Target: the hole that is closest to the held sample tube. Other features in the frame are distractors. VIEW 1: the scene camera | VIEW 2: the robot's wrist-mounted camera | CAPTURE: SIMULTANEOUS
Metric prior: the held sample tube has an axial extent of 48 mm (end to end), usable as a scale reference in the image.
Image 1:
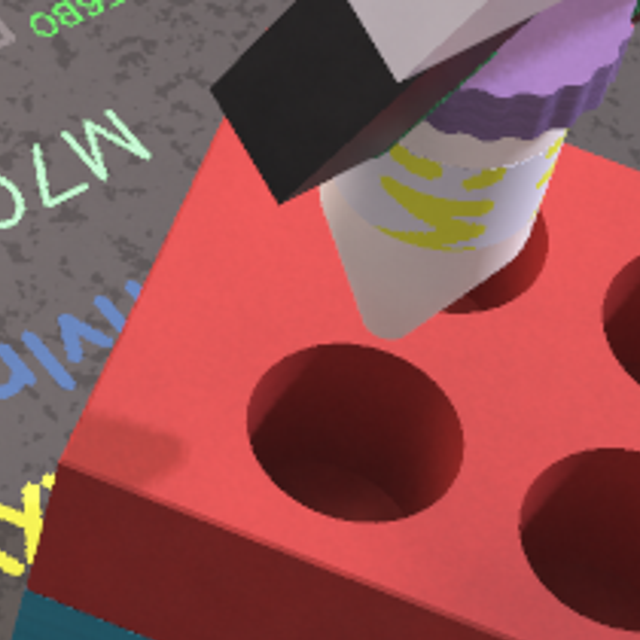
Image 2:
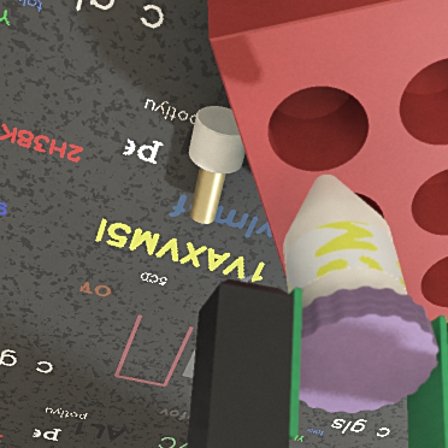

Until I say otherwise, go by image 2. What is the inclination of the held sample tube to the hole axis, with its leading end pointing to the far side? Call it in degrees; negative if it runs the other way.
1
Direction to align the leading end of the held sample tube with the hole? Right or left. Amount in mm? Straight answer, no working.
right, 0.5 mm
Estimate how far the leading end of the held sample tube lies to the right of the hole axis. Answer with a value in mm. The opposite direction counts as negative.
-0.5
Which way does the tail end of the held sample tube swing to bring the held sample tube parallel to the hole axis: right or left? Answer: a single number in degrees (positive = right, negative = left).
0
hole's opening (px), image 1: (355, 432)
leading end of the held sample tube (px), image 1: (387, 318)
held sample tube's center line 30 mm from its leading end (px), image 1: (452, 118)
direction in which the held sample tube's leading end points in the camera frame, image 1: [-0.09, 0.54, 0.84]
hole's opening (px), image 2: (318, 130)
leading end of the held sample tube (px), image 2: (326, 184)
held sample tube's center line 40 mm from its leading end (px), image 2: (354, 331)
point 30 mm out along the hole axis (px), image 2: (335, 221)
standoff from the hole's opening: 19.2 mm
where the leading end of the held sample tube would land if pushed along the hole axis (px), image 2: (315, 128)
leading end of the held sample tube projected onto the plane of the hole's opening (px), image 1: (347, 433)
